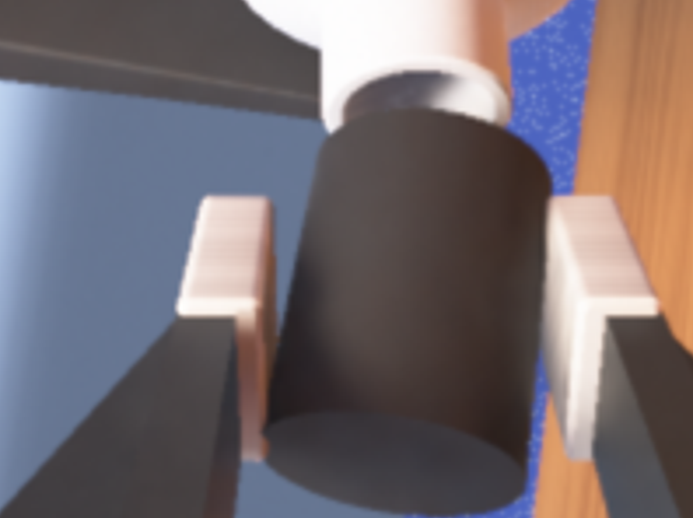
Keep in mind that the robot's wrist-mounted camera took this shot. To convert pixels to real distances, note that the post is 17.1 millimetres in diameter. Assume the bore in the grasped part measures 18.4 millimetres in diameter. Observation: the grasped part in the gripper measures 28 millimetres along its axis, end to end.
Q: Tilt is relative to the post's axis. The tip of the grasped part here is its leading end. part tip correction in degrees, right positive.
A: -9
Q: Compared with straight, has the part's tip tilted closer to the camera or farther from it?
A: Farther from the camera.
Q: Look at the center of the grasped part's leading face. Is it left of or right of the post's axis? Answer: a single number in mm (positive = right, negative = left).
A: +1.2
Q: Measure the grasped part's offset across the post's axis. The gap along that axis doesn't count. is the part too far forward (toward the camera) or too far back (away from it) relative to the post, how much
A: too far back, 3.3 mm
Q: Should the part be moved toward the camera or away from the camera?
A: toward the camera
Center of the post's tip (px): (418, 115)
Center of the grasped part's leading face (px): (433, 177)
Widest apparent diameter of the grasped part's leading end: 238 px
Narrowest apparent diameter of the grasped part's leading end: 131 px
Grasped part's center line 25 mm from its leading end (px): (395, 433)
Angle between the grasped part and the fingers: 33 degrees
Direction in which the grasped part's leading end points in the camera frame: [0.16, -0.83, 0.53]
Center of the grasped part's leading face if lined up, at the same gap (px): (419, 158)
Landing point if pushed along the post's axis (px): (431, 134)
